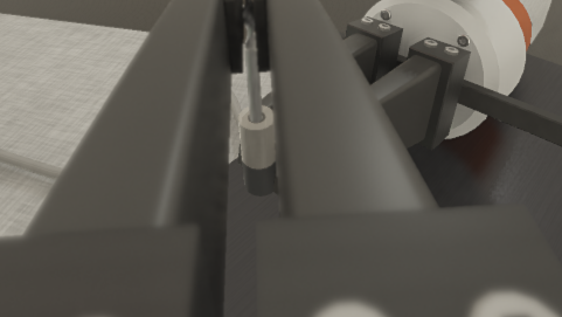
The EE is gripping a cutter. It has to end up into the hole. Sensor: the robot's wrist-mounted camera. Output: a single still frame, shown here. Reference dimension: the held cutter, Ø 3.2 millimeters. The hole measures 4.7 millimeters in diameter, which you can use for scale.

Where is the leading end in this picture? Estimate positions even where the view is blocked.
[256, 118]
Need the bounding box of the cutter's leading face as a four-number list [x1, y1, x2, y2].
[249, 114, 262, 123]
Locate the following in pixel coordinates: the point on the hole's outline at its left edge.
[247, 117]
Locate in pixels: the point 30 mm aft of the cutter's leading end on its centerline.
[249, 17]
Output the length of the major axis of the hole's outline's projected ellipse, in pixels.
18 px
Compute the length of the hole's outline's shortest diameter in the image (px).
12 px
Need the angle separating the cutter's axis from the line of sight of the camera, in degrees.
45°
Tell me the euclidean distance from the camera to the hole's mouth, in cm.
12.0 cm
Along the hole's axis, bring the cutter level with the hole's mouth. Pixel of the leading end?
[256, 126]
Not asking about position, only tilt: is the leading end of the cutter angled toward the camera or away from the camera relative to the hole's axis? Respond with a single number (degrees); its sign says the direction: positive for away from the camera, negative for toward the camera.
4
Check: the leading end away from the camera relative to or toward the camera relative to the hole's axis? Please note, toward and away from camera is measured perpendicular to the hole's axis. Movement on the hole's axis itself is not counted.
toward
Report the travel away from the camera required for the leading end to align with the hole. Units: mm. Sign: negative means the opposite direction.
3.7
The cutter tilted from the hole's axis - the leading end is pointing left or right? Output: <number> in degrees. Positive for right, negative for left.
0
